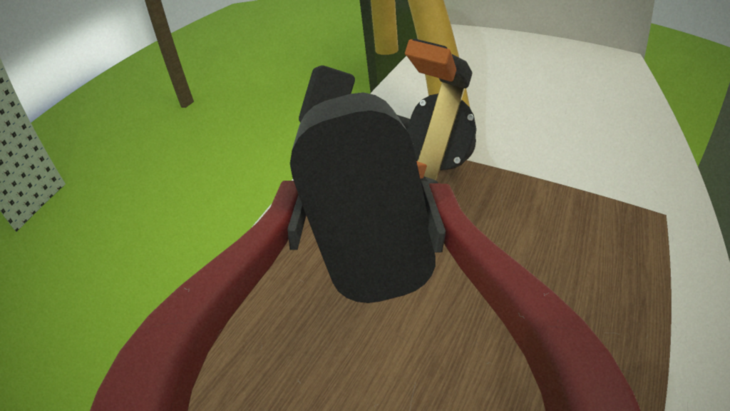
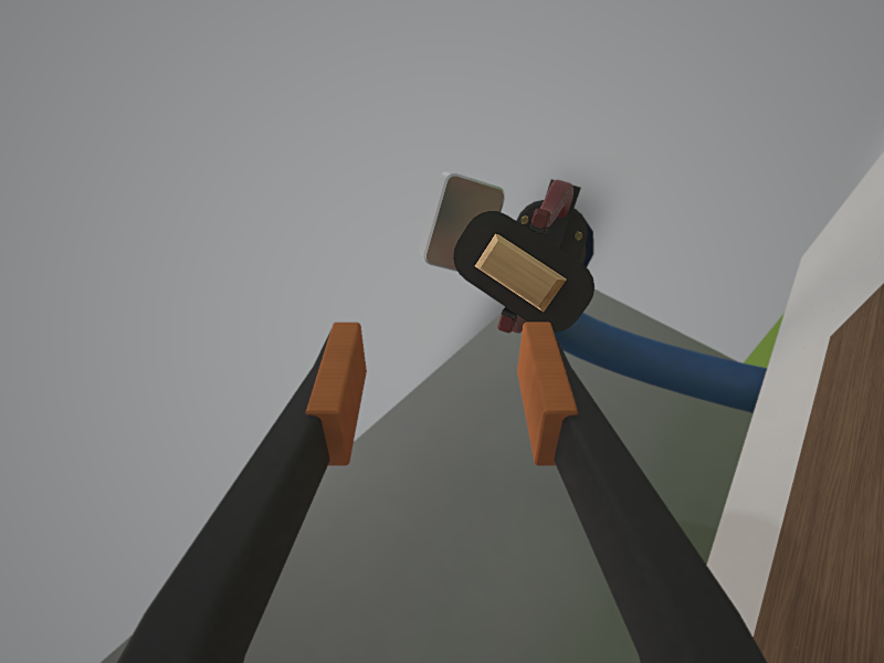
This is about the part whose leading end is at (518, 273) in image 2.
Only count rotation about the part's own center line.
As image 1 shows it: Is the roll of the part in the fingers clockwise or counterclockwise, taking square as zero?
counterclockwise
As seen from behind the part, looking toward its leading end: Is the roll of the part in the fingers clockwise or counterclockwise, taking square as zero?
counterclockwise
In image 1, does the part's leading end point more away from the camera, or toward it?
away
